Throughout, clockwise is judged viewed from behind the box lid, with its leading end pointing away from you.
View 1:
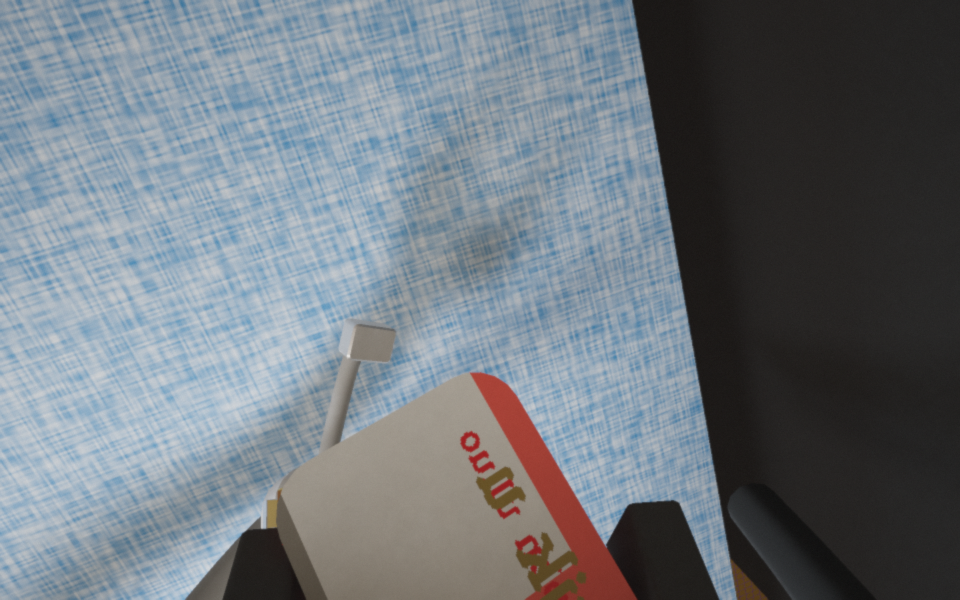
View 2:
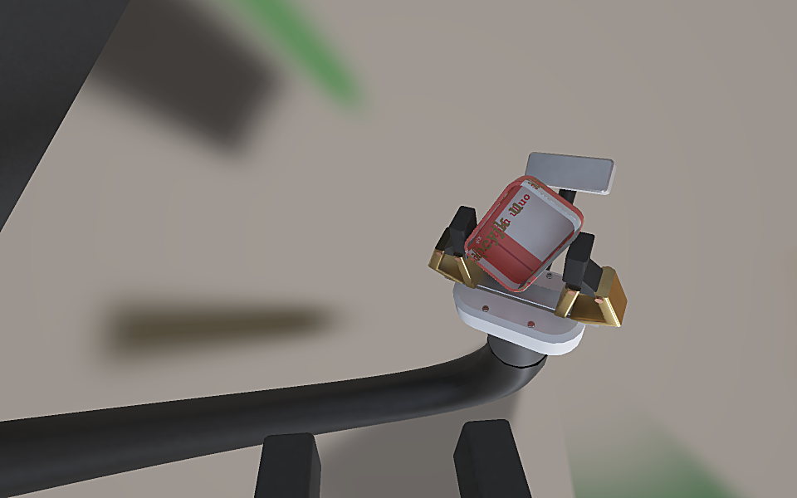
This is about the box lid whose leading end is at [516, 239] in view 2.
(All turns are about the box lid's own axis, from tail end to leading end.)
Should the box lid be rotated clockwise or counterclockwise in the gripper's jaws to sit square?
Clockwise
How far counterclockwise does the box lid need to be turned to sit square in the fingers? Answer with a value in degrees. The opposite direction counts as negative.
-27.3
